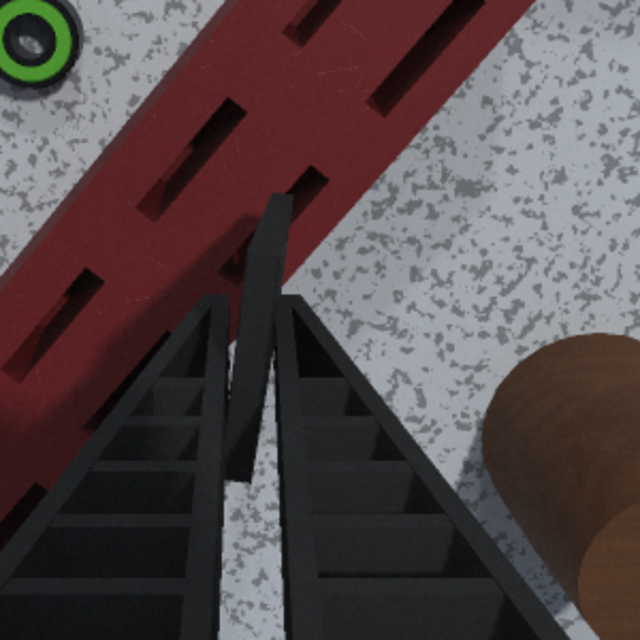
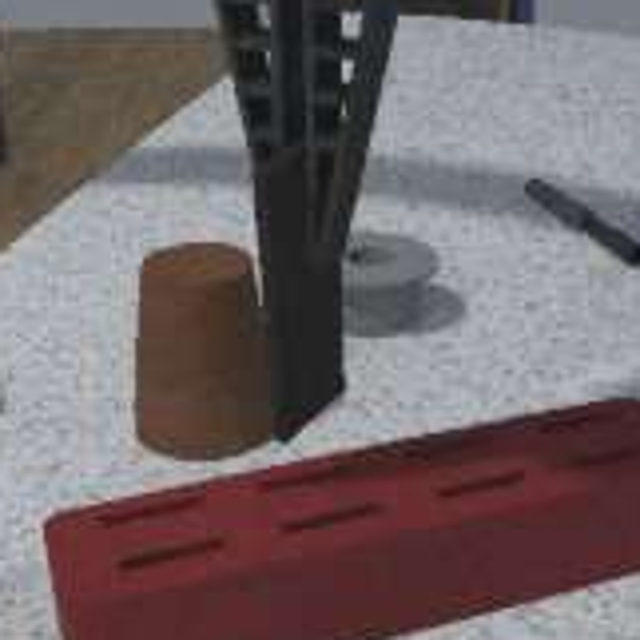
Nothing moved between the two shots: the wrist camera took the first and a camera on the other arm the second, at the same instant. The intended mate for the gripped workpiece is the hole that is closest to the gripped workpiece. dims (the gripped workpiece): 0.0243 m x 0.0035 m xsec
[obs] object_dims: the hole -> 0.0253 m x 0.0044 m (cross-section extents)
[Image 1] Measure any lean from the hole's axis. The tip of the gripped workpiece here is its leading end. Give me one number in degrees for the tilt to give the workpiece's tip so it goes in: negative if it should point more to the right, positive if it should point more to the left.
+2.5°
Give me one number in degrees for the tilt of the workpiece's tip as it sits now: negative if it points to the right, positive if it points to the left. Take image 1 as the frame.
-2.5°
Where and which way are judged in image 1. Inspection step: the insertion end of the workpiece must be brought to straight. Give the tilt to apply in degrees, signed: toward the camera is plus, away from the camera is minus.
10.0°
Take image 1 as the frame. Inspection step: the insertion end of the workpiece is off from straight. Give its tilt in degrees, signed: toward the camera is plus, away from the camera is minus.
-10.0°
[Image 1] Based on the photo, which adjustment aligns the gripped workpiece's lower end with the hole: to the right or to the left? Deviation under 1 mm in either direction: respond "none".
none
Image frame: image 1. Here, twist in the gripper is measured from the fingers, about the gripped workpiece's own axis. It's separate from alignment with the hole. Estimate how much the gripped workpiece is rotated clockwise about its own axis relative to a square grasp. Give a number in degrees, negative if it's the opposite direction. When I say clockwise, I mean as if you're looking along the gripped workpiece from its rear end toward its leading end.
7.0
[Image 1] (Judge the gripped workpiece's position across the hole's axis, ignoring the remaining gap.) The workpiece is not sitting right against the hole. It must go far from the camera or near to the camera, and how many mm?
Near to the camera, by 2.0 mm.
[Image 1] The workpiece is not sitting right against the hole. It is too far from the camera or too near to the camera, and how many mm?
Too far from the camera, by 2.0 mm.
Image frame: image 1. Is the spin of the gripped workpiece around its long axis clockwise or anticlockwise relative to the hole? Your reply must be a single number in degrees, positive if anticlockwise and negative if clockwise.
33.0
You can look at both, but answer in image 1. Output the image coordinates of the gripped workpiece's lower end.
[273, 268]
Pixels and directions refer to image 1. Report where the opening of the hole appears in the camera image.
[273, 226]
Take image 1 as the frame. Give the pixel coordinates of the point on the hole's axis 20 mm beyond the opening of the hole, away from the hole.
[275, 262]
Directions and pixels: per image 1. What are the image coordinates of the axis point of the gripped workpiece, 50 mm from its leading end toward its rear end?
[258, 328]
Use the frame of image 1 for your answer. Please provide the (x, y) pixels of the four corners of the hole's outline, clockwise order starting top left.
[310, 164], [330, 180], [236, 287], [217, 272]
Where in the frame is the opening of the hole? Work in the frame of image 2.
[306, 478]
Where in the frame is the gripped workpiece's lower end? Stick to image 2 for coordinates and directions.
[310, 415]
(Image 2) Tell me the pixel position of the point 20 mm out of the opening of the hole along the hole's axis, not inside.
[305, 407]
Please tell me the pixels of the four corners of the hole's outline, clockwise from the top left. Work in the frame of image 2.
[254, 483], [350, 463], [357, 472], [260, 493]
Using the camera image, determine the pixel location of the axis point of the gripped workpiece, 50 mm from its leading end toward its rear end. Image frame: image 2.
[300, 237]
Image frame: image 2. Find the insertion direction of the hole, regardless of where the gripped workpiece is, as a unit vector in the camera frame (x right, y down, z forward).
[0.02, 0.78, 0.62]
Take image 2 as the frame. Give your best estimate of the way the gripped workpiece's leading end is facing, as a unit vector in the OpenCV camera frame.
[0.07, 0.66, 0.75]
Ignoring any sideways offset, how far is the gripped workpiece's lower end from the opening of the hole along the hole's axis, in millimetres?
16.8 mm
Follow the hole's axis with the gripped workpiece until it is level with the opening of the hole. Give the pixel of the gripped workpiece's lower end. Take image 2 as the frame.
[310, 474]
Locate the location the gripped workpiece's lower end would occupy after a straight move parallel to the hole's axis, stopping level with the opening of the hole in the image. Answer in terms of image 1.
[271, 237]
